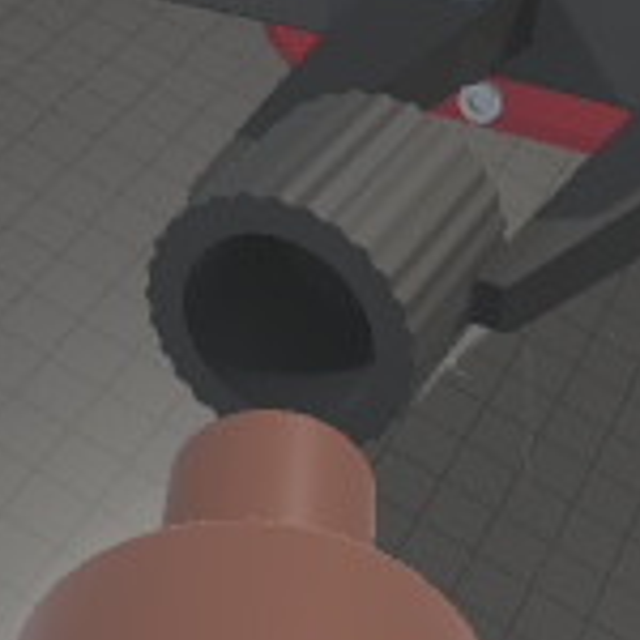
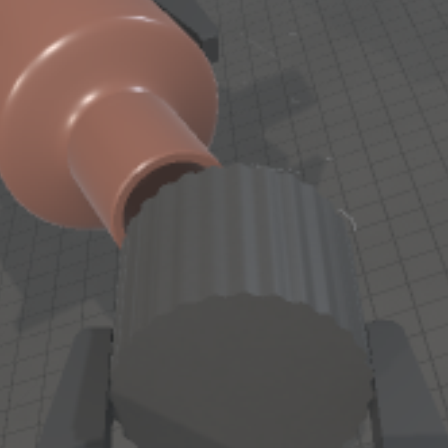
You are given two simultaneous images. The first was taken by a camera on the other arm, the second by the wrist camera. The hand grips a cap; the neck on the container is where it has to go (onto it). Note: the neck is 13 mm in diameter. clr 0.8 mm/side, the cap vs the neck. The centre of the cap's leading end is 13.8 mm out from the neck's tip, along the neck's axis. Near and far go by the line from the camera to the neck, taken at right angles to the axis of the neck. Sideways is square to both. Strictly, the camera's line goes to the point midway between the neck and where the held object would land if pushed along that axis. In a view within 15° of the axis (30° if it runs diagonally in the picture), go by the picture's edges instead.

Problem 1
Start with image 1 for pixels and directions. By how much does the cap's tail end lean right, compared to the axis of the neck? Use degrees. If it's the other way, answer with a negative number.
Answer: +24
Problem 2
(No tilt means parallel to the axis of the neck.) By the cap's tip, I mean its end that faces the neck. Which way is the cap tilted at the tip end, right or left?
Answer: Left
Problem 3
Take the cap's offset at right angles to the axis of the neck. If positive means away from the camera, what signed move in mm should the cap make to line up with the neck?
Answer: +2.5 mm
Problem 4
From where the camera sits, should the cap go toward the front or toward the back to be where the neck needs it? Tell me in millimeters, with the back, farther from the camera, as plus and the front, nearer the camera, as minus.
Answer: +2.5 mm
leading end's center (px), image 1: (276, 329)
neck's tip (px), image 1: (271, 489)
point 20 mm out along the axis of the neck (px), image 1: (288, 308)
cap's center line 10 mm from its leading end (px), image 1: (339, 260)
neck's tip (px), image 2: (172, 209)
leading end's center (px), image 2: (236, 262)
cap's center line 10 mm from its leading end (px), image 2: (239, 336)
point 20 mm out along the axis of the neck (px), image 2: (262, 326)
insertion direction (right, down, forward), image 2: [-0.41, -0.47, 0.78]
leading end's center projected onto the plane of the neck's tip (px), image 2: (176, 186)
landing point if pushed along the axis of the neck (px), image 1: (263, 457)
